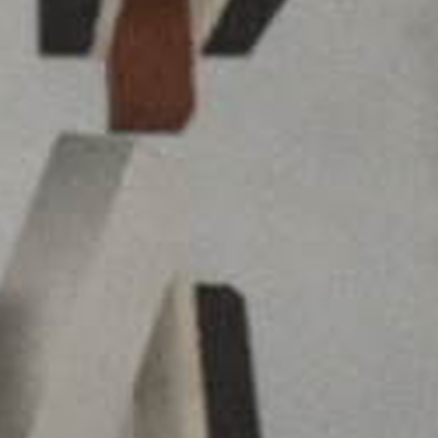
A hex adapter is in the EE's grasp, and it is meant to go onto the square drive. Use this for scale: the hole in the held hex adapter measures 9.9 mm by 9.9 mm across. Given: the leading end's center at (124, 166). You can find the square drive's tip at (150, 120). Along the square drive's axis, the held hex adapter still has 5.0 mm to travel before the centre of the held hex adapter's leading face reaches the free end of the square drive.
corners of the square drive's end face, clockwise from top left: (115, 105), (198, 105), (182, 134), (106, 134)
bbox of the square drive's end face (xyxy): [106, 105, 198, 134]
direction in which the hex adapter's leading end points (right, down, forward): [0.36, -0.90, 0.25]
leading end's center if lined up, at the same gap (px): (152, 160)
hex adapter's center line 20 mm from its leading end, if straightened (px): (131, 332)
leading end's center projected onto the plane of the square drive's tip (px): (123, 128)
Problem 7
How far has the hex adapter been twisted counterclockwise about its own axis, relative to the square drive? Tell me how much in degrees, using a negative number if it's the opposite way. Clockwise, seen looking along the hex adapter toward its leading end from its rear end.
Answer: 0
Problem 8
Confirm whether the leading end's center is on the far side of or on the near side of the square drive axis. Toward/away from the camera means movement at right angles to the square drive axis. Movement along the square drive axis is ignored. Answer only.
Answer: far side
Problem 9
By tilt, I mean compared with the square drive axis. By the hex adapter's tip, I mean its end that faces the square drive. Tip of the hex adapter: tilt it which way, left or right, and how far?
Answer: 21° to the left
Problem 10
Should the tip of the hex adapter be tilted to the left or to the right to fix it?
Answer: The tip should be tilted to the left.
